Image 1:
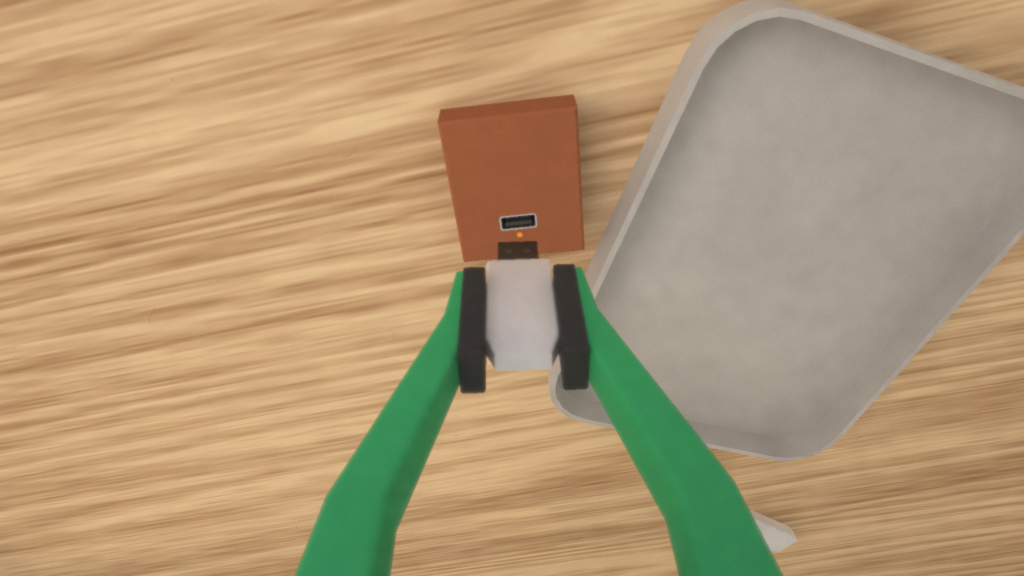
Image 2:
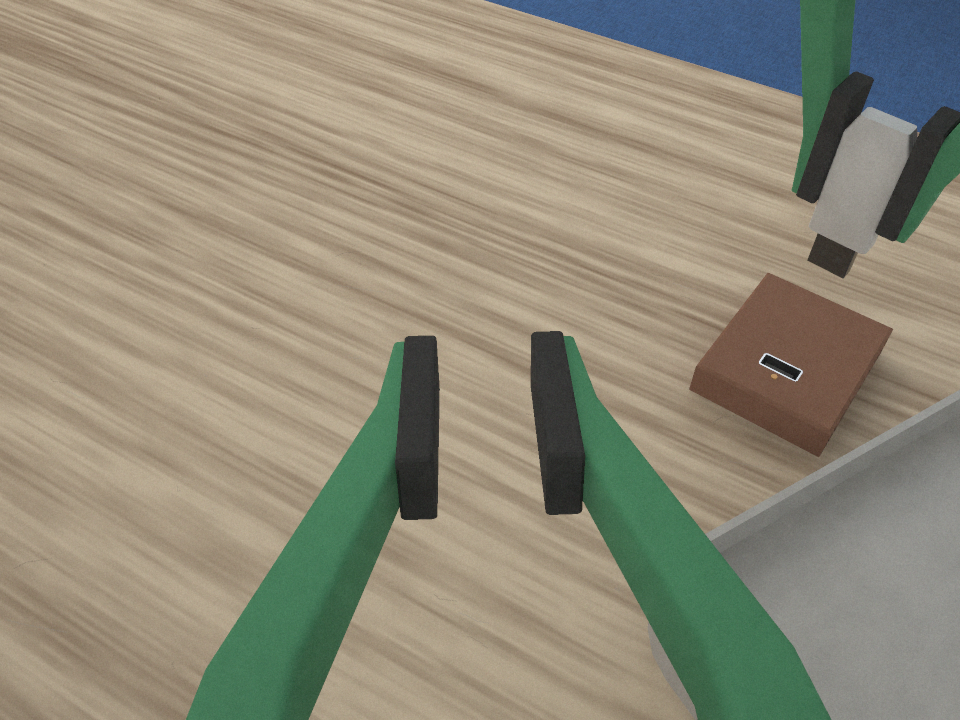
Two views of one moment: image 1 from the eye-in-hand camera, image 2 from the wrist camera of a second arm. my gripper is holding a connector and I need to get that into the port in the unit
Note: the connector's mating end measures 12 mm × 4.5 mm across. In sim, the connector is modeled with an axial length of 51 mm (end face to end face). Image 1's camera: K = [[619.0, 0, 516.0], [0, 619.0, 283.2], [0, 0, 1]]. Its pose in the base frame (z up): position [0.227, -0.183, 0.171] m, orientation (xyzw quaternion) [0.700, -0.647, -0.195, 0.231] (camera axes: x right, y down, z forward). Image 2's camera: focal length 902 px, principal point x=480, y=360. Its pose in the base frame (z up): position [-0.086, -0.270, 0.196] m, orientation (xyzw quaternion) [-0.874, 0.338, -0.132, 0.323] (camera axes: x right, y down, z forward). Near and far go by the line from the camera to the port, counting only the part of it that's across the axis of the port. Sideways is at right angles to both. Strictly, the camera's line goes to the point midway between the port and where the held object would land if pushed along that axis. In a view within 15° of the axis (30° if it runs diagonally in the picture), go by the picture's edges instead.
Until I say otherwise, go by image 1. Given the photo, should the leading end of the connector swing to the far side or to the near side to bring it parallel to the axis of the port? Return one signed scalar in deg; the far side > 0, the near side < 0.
0
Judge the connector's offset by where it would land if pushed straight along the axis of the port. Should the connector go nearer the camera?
No
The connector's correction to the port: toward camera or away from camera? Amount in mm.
Away from camera, 11.6 mm.
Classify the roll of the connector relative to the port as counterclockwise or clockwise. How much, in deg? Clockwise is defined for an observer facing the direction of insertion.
clockwise, 5 deg
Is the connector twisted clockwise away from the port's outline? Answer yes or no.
Yes
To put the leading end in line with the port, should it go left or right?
right
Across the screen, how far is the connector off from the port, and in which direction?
0.7 mm to the left
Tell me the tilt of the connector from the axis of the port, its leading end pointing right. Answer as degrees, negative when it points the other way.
0
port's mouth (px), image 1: x=518, y=222
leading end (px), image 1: x=517, y=247
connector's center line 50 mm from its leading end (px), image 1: x=523, y=357
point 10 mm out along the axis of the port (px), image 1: x=519, y=236
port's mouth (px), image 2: x=780, y=367
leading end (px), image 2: x=828, y=266
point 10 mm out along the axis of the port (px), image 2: x=789, y=346
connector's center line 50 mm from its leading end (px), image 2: x=886, y=125
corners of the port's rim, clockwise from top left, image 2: x=766, y=354, x=801, y=371, x=795, y=380, x=760, y=363
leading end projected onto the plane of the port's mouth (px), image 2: x=795, y=345
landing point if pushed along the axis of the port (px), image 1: x=514, y=193
